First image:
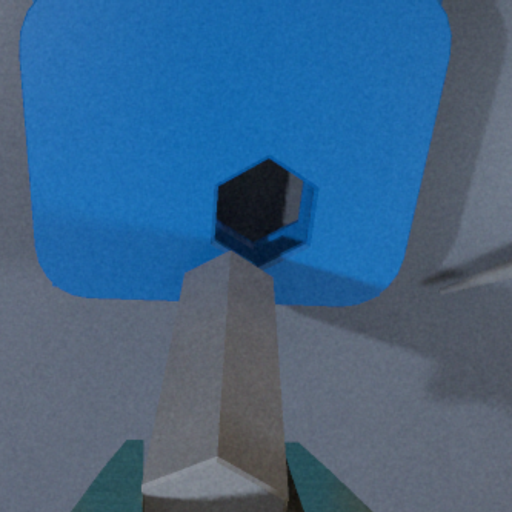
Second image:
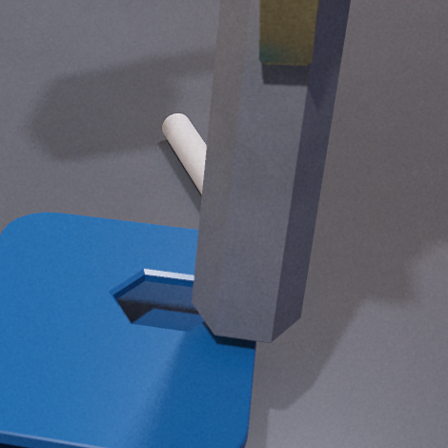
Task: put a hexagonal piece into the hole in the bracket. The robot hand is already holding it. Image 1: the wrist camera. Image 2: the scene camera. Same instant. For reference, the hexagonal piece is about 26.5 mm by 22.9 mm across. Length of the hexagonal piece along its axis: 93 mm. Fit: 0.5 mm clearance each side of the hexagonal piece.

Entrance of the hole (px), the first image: (263, 216)
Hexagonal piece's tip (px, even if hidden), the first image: (226, 298)
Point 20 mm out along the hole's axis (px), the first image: (269, 242)
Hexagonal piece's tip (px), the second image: (245, 311)
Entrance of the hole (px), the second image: (165, 299)
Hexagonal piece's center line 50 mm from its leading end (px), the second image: (267, 134)
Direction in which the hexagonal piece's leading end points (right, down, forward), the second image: [0.01, 0.86, 0.51]
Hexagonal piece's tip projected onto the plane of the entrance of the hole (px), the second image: (243, 327)
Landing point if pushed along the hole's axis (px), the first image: (226, 291)
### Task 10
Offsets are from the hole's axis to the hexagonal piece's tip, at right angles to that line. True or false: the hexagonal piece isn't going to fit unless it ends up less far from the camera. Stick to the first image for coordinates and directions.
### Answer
True
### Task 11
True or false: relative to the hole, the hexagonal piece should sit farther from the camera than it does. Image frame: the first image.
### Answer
False
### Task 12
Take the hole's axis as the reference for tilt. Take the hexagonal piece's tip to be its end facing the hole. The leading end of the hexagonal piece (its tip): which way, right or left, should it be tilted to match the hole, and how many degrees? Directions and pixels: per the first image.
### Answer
Left, 3°
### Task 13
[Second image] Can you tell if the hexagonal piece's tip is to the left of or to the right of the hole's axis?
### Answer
Right
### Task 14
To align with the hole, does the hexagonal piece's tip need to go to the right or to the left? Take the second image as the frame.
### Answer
Left
